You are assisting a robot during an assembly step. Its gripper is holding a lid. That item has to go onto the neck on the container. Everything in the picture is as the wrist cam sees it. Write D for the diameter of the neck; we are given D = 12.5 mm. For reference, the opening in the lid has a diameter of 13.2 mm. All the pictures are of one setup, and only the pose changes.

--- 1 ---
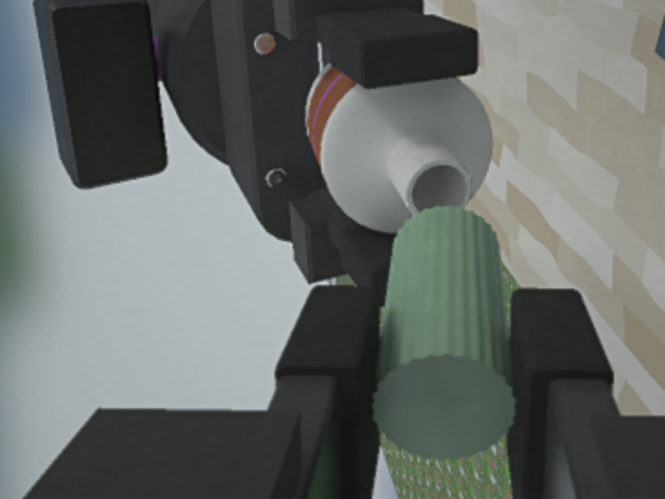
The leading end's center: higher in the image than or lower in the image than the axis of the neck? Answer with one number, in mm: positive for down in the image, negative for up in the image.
2.7
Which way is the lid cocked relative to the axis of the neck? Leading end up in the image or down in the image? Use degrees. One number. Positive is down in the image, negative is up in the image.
-7
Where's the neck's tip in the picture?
[439, 191]
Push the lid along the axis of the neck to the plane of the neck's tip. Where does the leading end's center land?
[419, 208]

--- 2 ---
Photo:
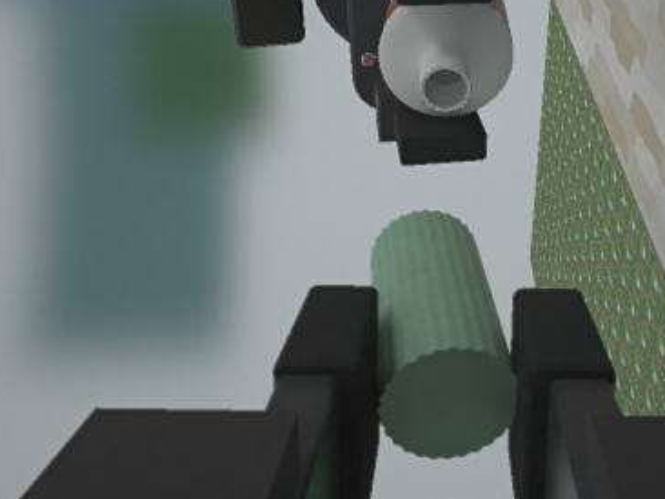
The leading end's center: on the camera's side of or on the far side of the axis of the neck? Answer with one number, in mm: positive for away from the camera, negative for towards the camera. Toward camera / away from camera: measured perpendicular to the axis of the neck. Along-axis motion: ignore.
-1.1
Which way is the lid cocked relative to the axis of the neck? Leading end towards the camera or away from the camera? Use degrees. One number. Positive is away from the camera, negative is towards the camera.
6
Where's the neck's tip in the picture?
[445, 88]
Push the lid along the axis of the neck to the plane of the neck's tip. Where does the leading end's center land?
[434, 84]

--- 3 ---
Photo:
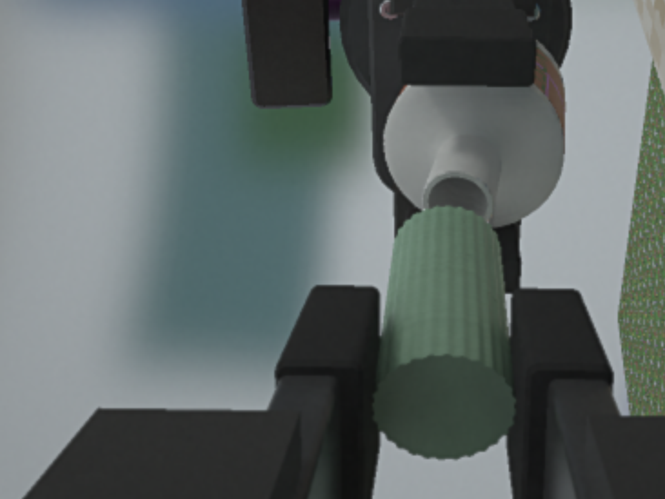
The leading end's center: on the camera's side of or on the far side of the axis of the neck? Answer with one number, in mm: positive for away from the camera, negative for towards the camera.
1.6
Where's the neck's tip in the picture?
[457, 203]
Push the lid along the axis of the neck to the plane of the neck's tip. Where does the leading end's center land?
[457, 211]

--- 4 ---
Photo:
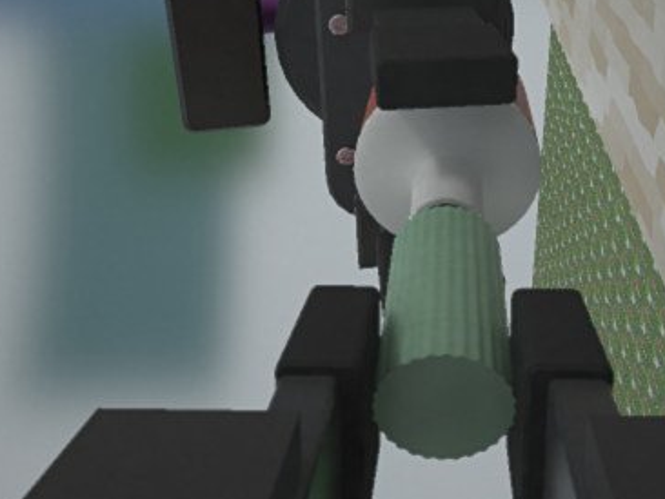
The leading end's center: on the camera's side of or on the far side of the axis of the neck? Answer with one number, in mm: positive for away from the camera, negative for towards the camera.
0.0
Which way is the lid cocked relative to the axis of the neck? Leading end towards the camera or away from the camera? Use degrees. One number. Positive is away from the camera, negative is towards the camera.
0
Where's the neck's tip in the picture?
[446, 230]
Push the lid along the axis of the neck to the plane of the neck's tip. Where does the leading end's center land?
[446, 230]

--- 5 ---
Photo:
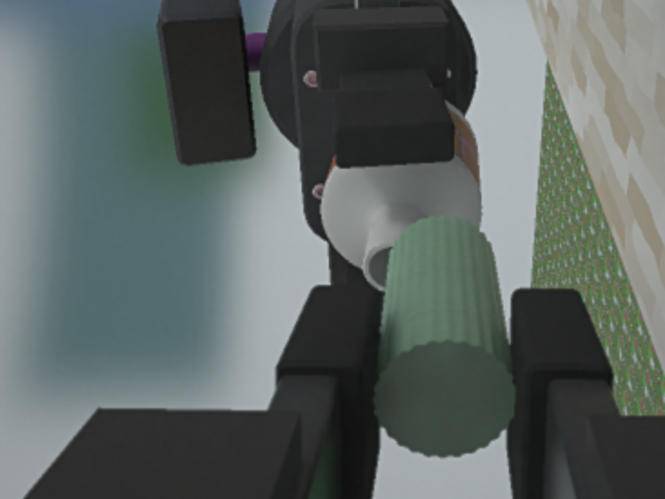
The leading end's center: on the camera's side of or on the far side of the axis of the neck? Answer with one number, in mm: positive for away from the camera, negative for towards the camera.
-18.0
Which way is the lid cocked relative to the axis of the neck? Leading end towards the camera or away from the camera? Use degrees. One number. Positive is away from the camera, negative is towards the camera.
6
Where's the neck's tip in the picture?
[394, 268]
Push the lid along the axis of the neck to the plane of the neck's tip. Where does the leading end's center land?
[443, 193]

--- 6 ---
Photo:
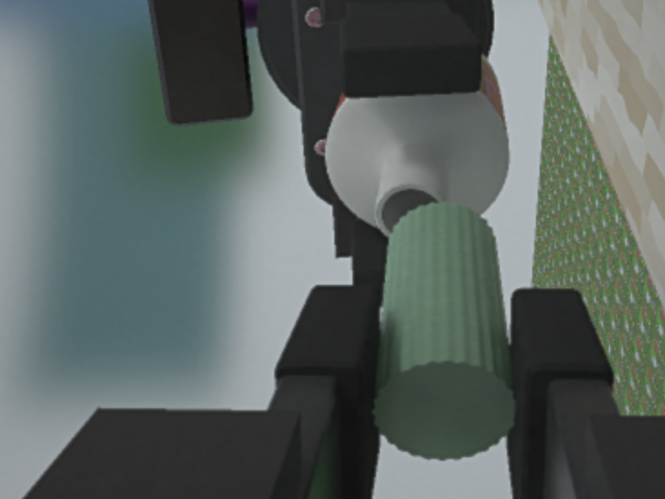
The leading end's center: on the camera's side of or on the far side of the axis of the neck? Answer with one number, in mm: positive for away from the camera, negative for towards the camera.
-0.7
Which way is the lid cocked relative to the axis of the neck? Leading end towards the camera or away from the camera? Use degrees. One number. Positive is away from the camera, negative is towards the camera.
-3
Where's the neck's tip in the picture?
[411, 215]
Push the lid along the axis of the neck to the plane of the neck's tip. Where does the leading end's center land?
[443, 213]
